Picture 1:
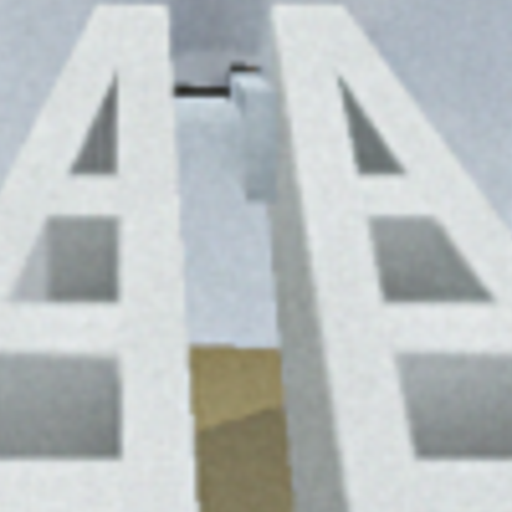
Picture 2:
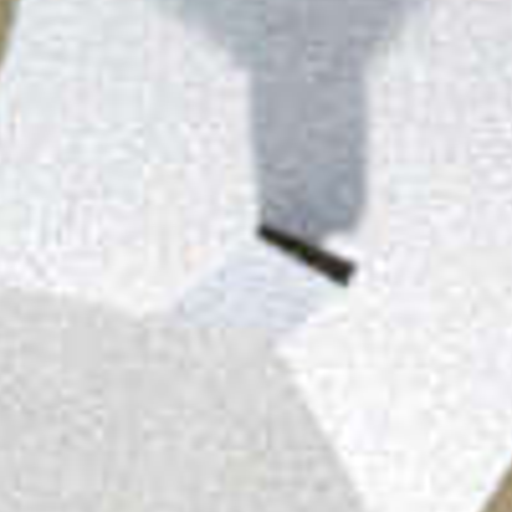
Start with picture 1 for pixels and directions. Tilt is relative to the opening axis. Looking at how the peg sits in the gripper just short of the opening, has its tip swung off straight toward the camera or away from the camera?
Its tip has swung 17° away from the camera.
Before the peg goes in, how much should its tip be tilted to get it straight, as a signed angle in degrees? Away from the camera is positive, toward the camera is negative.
-17°
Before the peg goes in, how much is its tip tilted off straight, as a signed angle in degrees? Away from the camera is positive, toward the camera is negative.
+17°
